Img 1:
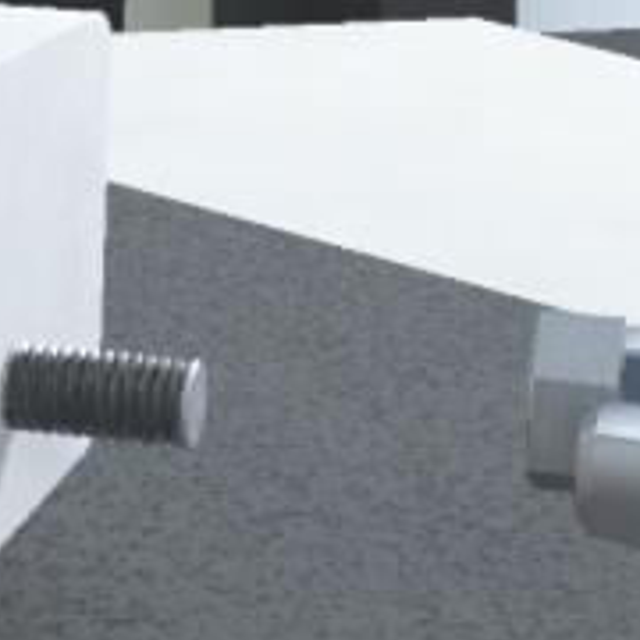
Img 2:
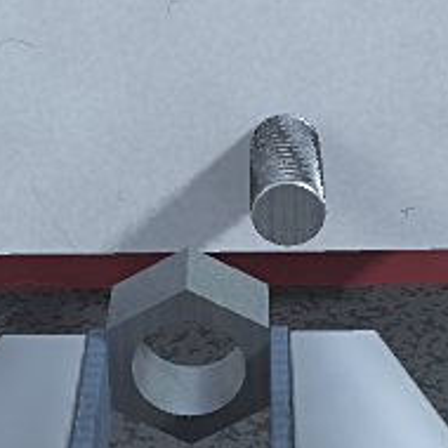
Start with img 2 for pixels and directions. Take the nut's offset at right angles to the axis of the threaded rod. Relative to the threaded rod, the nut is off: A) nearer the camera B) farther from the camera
A
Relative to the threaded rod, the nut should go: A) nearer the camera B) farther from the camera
B
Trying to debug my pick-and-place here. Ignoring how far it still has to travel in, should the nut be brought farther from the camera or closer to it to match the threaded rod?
Farther
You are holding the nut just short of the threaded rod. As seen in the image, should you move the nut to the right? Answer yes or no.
Yes
